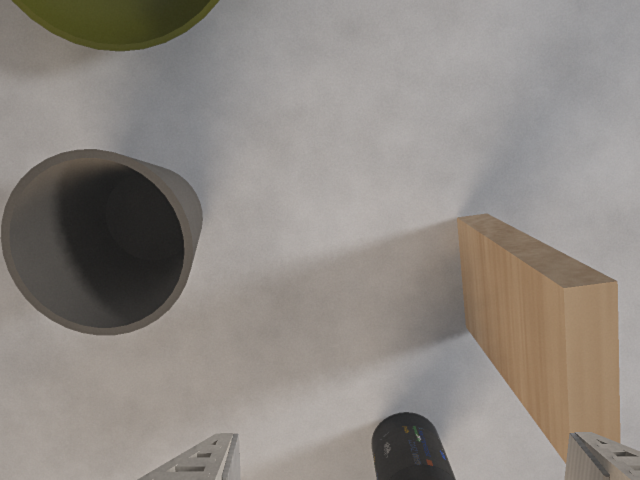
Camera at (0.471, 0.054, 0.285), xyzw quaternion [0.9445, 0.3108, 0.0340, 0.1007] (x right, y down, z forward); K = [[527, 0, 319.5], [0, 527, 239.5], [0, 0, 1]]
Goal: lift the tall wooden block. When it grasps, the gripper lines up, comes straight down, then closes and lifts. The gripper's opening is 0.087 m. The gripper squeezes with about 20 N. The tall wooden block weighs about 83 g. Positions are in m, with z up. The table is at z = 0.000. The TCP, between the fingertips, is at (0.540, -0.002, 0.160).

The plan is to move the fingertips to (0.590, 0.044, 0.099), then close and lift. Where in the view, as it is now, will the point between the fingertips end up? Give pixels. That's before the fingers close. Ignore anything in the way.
(558, 339)

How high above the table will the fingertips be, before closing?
0.099 m

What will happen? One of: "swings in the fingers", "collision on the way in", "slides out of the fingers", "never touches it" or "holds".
holds

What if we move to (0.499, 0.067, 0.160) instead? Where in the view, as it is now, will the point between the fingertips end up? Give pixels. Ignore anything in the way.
(448, 152)

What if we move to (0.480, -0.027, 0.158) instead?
(164, 400)
